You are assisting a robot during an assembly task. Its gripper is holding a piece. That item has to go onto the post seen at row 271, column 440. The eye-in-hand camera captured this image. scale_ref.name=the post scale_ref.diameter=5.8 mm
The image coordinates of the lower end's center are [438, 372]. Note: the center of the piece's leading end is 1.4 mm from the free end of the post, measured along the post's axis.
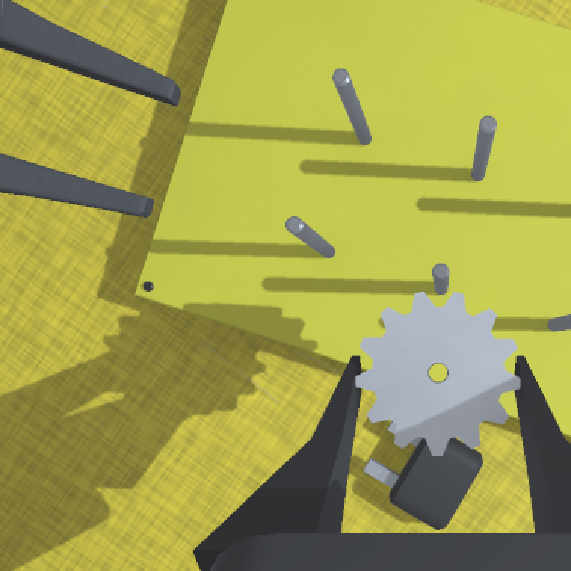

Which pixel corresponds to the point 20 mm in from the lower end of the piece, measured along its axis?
[438, 372]
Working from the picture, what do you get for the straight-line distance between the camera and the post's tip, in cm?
19.2 cm
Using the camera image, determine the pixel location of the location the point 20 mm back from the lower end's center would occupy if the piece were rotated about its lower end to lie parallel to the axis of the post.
[437, 376]
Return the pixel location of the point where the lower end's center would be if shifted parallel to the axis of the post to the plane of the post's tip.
[438, 372]
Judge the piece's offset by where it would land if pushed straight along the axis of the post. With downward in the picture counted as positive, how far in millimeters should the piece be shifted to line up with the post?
-33.0 mm
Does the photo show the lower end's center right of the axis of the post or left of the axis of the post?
left
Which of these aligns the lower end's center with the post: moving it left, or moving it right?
right
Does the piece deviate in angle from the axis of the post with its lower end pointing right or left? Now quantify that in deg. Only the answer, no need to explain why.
left, 1°
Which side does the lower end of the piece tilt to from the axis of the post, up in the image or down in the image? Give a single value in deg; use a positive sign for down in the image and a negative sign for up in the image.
3
